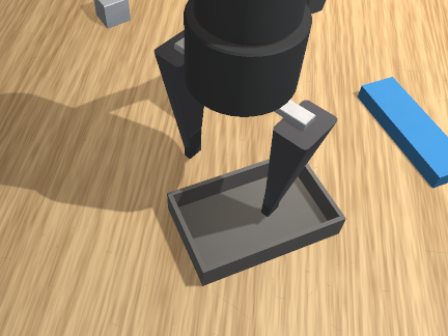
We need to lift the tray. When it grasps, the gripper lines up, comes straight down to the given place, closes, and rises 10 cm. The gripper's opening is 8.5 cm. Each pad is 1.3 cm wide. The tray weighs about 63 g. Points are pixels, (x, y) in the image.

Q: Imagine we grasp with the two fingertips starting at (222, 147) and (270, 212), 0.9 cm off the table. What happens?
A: It's held firmly, and lifts cleanly.
